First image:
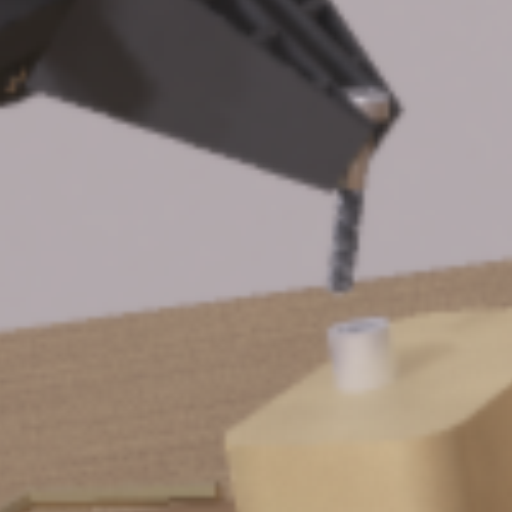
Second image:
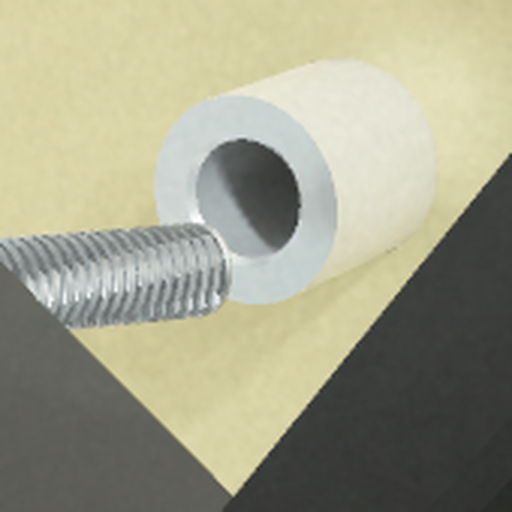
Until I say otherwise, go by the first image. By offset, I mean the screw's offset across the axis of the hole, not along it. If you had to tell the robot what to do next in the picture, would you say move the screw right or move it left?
I'd say move it right.
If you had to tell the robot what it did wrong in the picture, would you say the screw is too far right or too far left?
I'd say it's too far left.
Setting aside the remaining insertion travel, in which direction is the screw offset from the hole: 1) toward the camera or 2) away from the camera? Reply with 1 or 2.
2
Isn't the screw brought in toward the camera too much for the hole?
No
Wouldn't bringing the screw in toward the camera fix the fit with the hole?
Yes
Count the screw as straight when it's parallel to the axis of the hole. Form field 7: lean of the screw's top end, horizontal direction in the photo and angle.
Right, 16.1°
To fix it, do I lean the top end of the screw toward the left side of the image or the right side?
Left side
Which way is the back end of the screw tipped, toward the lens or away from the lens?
Toward the lens
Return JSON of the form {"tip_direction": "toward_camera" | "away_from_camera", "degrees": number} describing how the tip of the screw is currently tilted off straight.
{"tip_direction": "away_from_camera", "degrees": 5.0}
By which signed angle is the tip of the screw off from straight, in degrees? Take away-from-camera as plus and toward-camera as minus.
+5.0°
